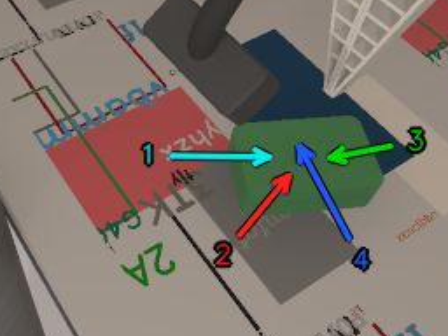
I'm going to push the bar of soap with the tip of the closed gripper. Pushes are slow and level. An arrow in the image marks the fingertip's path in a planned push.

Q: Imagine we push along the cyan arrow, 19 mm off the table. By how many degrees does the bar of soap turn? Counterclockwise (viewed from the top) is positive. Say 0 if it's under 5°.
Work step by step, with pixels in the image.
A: The push goes from [171, 155] to [268, 157].
In the image, it goes mostly right.
The center of mass is at [301, 164]. Projected to the push's height, it's at [304, 157].
The push's line passes through the center of mass.
Pushing right, through the center of mass, slides it with almost no turn.
Answer: 0
